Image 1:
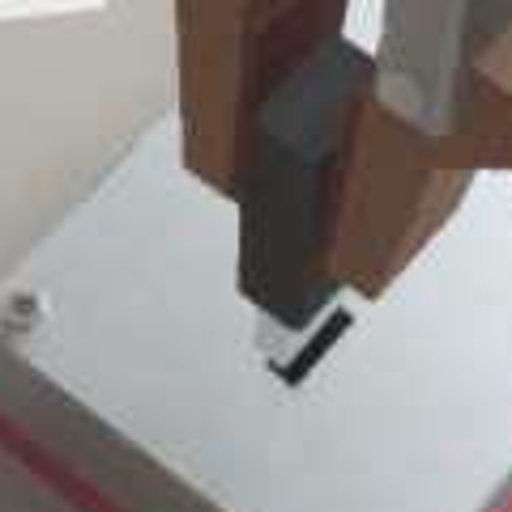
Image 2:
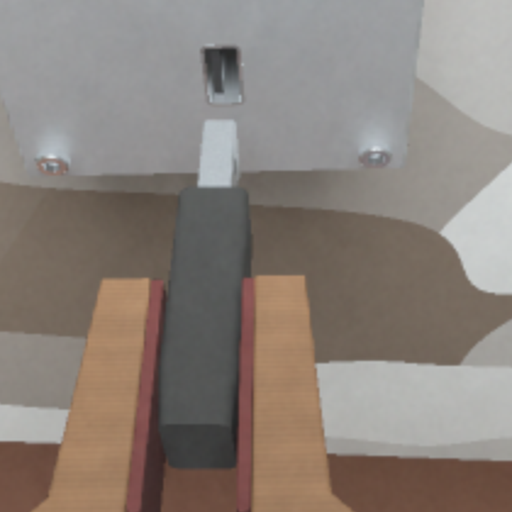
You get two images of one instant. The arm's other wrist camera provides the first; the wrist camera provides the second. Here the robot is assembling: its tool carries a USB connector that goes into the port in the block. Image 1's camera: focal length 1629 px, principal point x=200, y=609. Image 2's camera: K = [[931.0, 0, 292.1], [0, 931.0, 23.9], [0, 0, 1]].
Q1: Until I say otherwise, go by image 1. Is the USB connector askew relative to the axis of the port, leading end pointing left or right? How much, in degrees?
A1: Right, 1.2°
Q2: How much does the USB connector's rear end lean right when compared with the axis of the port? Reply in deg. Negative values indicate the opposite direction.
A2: -1.2
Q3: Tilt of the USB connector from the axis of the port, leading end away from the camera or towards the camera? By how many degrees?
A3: Towards, 0.9°
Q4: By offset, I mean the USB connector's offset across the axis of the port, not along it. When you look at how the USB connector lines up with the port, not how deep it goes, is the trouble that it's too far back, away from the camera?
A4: No
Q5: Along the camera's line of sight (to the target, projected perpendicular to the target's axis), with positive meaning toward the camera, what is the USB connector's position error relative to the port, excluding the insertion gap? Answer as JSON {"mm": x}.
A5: {"mm": 3.0}
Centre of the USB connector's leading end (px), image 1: x=300, y=321
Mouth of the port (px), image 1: x=310, y=342
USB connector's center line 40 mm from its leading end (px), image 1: x=323, y=116
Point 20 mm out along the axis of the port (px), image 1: x=324, y=261
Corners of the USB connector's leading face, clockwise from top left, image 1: x=316, y=275, x=347, y=296, x=283, y=368, x=252, y=346
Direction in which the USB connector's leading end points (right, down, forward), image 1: [0.00, 0.31, 0.95]
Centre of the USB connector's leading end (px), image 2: x=222, y=146
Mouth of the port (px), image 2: x=223, y=76
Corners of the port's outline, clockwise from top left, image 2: x=203, y=48, x=236, y=47, x=241, y=102, x=210, y=103
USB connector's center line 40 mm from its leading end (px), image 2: x=200, y=421
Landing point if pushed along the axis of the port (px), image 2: x=225, y=91
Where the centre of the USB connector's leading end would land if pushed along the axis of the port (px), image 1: x=293, y=361
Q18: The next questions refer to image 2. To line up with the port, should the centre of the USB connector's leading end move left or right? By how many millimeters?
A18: Left, 0.4 mm
